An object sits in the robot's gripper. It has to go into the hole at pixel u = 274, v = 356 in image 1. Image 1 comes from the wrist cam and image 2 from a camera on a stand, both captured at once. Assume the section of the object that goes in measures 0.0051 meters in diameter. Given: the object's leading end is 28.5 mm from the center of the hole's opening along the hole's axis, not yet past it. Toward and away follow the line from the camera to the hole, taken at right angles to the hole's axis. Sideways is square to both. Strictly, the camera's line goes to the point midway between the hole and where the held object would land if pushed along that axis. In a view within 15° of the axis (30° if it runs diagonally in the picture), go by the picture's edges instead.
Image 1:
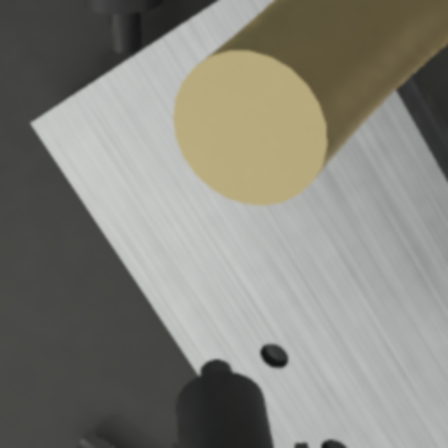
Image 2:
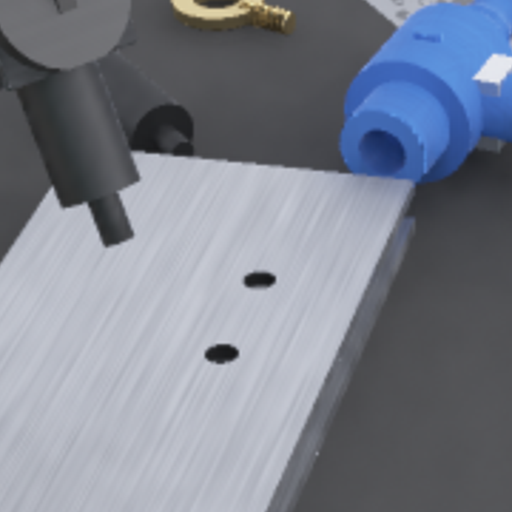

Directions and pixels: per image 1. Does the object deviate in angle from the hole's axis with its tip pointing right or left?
Left
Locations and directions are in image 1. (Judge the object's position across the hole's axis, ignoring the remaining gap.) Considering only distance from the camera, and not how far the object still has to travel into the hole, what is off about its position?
It is too close to the camera
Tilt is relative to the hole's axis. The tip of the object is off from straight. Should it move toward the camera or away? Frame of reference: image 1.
toward
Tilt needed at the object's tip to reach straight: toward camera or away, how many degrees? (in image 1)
Toward, 12.3°
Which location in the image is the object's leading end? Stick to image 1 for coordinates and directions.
(215, 371)
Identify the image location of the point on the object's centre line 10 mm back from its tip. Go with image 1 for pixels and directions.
(221, 415)
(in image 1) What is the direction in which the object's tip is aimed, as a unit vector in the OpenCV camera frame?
[-0.03, -0.55, 0.83]
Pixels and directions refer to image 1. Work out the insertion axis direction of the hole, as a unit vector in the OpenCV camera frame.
[0.46, -0.49, 0.74]
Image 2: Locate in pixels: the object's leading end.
(119, 241)
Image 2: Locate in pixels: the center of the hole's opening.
(222, 353)
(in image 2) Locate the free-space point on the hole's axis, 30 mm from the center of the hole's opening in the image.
(210, 195)
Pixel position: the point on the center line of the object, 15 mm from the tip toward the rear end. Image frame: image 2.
(84, 150)
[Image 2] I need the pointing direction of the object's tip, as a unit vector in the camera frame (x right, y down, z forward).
[0.32, 0.92, 0.24]
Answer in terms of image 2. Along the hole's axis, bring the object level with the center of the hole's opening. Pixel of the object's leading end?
(134, 393)
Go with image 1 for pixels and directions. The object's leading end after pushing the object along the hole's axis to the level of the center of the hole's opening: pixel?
(281, 279)
